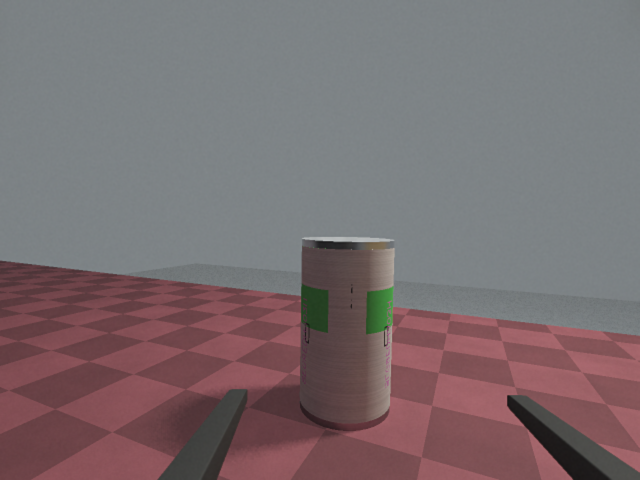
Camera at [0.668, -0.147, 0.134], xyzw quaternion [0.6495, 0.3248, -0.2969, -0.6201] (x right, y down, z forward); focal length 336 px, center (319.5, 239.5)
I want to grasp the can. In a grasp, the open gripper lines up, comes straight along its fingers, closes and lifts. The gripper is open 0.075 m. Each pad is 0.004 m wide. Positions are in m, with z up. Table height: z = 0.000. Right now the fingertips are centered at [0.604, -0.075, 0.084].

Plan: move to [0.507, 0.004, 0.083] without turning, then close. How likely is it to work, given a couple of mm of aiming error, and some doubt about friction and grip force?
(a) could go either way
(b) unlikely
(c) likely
b
